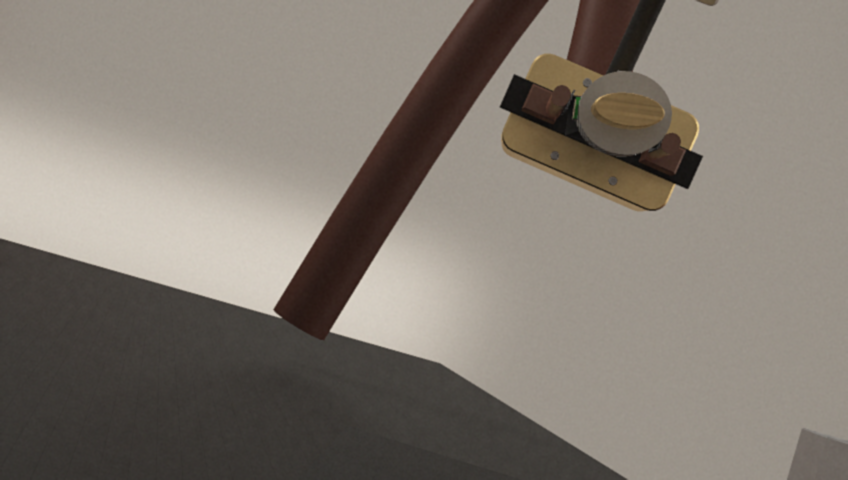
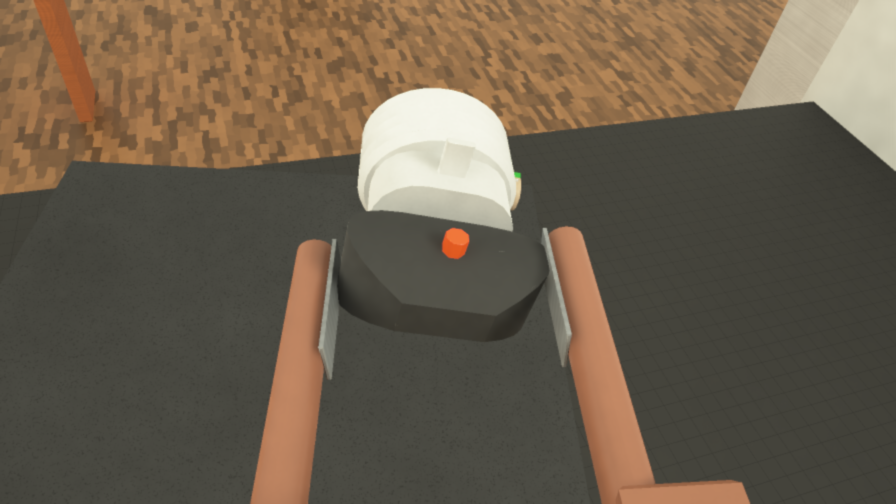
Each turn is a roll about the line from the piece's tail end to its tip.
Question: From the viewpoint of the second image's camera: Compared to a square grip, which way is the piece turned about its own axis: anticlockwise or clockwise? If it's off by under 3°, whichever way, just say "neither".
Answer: clockwise

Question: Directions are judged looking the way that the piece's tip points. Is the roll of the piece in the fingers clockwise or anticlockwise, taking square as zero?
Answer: clockwise
